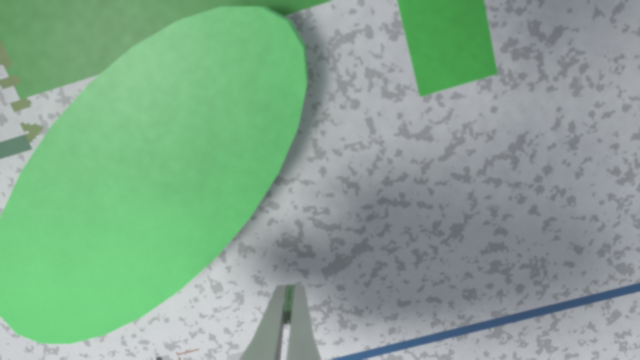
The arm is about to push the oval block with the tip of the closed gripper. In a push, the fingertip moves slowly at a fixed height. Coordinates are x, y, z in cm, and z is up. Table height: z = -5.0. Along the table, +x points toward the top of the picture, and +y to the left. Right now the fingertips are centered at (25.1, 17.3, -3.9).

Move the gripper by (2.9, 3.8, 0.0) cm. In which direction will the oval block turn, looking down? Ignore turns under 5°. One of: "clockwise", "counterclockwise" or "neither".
neither
